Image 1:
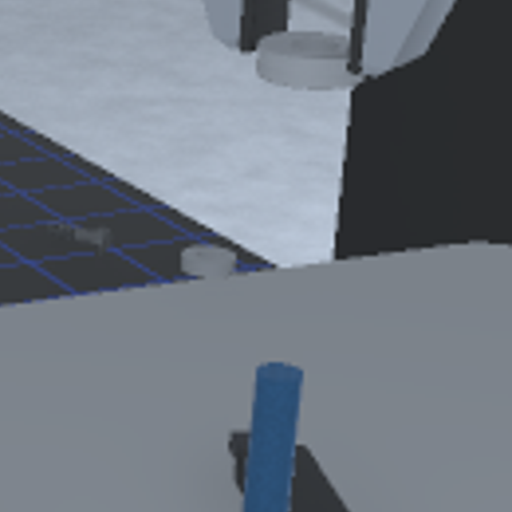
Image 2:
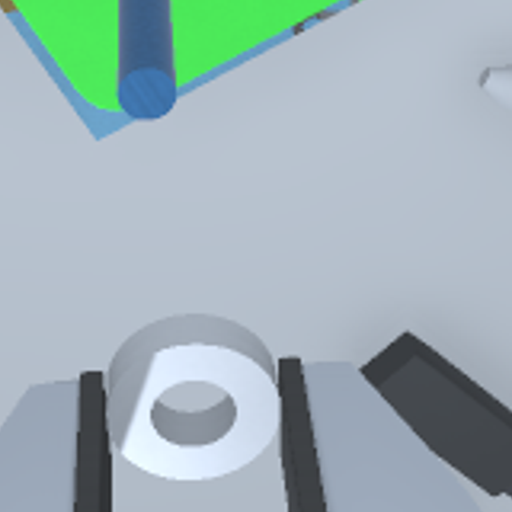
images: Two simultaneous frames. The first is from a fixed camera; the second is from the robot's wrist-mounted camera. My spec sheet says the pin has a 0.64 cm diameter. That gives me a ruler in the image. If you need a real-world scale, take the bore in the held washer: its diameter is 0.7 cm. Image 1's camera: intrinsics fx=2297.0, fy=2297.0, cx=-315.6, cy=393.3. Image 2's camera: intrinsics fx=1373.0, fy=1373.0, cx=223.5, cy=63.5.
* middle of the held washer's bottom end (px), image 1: [309, 75]
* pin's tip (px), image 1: [279, 371]
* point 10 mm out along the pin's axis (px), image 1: [286, 305]
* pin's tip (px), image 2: [147, 94]
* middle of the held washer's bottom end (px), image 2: [191, 379]
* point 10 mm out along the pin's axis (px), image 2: [148, 141]
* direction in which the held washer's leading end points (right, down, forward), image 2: [-0.06, -0.45, 0.89]
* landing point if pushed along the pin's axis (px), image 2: [175, 136]
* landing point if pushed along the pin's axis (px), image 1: [280, 355]
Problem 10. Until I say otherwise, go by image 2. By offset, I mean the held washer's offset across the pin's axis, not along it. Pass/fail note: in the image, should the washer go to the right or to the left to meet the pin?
To the left
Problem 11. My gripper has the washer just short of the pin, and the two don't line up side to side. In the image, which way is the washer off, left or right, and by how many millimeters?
Right, 2.9 mm
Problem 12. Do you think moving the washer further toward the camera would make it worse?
No
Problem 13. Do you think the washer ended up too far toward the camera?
No
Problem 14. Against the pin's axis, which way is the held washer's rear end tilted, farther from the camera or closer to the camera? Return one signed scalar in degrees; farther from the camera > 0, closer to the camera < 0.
0
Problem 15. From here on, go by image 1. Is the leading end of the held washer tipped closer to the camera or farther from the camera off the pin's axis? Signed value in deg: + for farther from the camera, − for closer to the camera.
0
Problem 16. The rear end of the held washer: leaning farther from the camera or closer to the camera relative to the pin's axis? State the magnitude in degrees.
0°
